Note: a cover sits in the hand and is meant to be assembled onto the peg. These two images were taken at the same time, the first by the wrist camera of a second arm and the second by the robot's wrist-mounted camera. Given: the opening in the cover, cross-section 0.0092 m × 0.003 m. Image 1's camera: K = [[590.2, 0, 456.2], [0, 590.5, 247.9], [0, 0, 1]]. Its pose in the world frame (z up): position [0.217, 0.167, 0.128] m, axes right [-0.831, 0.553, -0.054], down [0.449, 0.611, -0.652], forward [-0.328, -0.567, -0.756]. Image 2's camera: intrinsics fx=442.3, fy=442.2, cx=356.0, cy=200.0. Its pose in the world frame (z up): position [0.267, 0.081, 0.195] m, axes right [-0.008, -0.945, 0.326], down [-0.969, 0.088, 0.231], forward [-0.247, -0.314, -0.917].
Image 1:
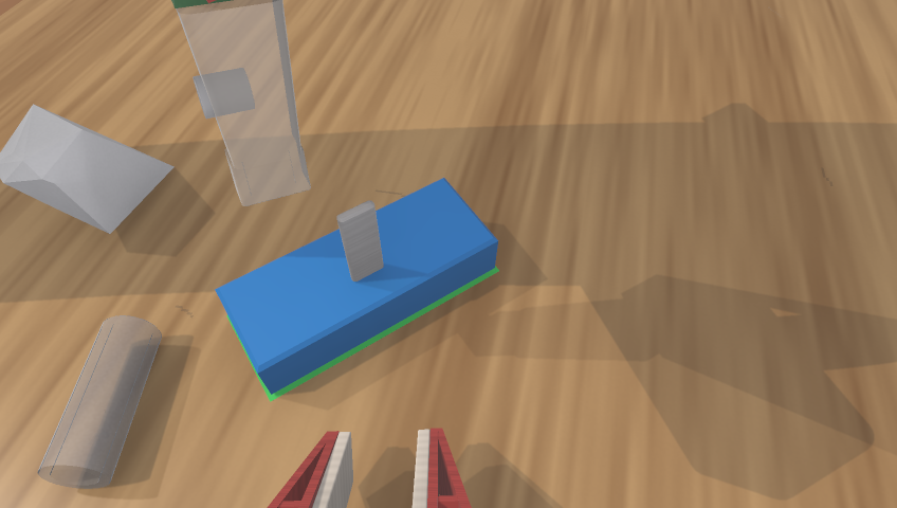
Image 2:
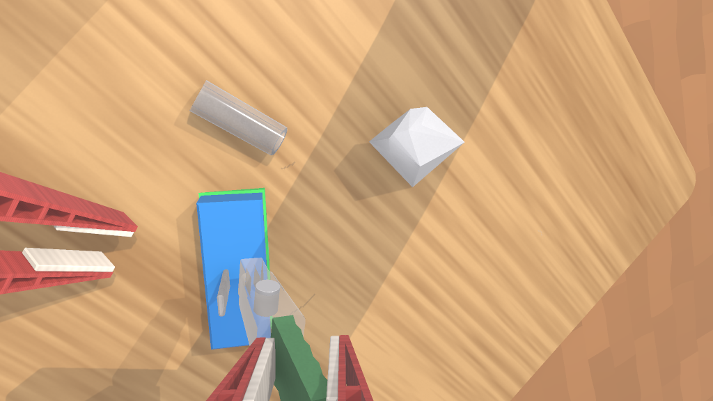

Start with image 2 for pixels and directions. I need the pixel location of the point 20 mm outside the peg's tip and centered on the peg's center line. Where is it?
[214, 335]
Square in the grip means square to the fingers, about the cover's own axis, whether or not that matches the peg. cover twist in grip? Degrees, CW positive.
+10°
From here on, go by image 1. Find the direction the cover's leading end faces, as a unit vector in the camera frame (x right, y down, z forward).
[0.00, 0.77, 0.64]
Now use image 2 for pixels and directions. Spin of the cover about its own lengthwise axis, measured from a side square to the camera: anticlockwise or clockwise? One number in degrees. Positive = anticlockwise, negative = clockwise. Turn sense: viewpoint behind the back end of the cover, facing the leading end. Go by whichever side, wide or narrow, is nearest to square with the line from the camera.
-25
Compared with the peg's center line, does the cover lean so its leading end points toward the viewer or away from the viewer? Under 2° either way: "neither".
Toward
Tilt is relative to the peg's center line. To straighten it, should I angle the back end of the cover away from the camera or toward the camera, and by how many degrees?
Toward the camera, 5 degrees
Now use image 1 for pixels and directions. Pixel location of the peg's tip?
[355, 209]
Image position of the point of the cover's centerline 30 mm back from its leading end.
[238, 45]
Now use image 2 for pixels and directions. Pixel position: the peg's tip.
[220, 306]
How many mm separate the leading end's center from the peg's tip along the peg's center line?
3.3 mm
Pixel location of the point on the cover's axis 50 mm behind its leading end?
[292, 369]
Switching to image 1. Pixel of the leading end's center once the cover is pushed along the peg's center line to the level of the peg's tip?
[277, 199]
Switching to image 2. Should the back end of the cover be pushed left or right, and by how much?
Left, 15°
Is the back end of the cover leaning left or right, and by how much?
Right, 15°
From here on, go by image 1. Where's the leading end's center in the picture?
[273, 189]
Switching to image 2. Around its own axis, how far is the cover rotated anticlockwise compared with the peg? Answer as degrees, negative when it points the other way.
-7
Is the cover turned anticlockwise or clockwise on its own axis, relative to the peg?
Clockwise
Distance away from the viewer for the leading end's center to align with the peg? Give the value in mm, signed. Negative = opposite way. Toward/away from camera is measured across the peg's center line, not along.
14.6
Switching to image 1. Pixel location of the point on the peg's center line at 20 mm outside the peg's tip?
[342, 141]
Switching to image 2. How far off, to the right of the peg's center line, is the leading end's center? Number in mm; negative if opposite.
8.4
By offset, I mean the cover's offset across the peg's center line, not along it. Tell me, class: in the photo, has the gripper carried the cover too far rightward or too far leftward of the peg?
It has carried it too far rightward.
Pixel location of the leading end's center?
[249, 275]
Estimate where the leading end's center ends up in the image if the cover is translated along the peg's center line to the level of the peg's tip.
[250, 271]
